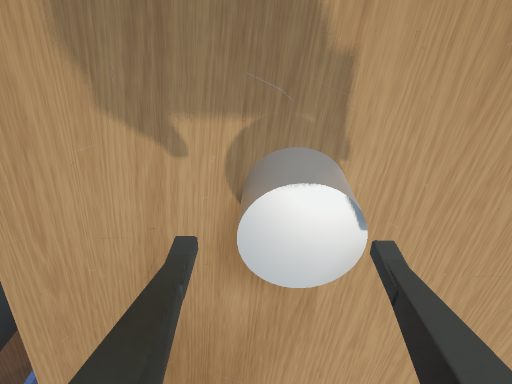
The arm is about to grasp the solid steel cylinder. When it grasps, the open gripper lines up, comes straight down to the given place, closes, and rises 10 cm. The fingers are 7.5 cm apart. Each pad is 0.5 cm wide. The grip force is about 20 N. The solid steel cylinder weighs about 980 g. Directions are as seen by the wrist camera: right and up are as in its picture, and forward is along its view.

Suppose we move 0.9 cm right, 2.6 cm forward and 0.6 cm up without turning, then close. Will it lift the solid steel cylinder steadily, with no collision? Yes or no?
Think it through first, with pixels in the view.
Open fingertips: (223, 223) and (369, 227)
Their height above the table: 2.8 cm
Way in: clear.
The fingers overlap it by 1.4 cm from their tips.
Width at the pads: 6.1 cm
Once gripped, the pads press on it head-on.
Weight: about 980 g
Center of mass: (297, 216), 0.1 cm horizontally from the middle of where it's gripped
The pads can hold that.
Answer: Yes
